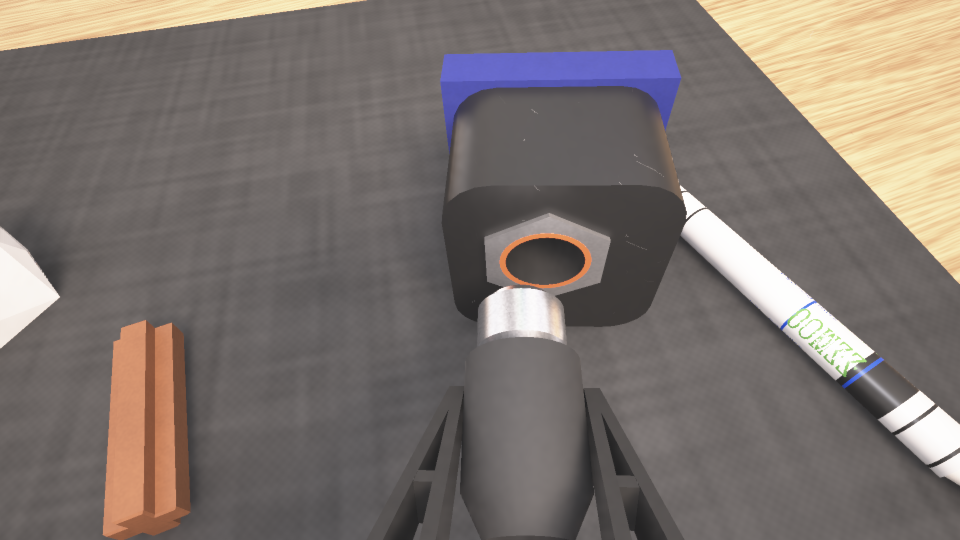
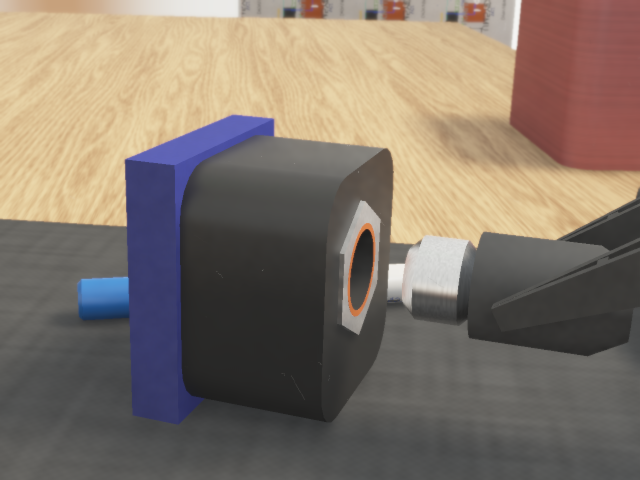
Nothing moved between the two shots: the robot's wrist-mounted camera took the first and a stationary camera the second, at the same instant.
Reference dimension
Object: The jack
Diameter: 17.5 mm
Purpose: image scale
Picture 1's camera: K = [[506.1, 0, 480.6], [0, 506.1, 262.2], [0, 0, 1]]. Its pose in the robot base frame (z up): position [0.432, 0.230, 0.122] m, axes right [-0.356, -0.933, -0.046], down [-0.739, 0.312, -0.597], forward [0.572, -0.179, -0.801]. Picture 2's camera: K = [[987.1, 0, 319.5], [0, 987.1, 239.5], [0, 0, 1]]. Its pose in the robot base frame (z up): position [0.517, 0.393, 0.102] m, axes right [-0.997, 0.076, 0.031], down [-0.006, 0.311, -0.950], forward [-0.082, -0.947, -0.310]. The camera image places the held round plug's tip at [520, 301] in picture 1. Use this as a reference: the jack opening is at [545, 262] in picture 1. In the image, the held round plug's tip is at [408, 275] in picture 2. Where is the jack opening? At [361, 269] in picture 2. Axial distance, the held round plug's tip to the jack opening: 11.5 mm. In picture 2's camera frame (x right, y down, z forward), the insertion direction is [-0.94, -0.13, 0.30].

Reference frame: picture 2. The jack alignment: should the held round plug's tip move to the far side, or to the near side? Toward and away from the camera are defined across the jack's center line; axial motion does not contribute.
Far side

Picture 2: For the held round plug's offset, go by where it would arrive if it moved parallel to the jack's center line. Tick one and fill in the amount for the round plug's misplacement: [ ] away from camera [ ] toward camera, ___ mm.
Toward camera, 5.9 mm

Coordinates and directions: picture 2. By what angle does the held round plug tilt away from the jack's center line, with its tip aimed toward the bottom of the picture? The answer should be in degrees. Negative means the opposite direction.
0.4
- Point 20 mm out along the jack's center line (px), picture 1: [548, 343]
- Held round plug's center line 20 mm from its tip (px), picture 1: [523, 394]
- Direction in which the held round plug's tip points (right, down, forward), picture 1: [0.02, -0.80, 0.60]
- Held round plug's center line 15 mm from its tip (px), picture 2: [482, 285]
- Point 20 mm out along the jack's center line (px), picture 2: [454, 283]
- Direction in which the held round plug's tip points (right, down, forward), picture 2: [-0.95, -0.12, 0.28]
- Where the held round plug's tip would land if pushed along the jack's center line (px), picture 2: [354, 267]
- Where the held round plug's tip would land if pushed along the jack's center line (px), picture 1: [520, 256]
